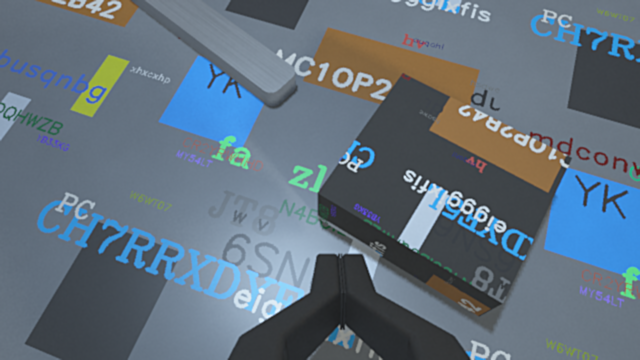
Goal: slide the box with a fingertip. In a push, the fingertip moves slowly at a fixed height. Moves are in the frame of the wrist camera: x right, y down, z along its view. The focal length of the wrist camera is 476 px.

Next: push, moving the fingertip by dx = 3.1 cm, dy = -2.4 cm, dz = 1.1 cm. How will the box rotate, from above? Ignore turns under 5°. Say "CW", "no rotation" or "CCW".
no rotation

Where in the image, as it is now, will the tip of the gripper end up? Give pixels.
(421, 201)
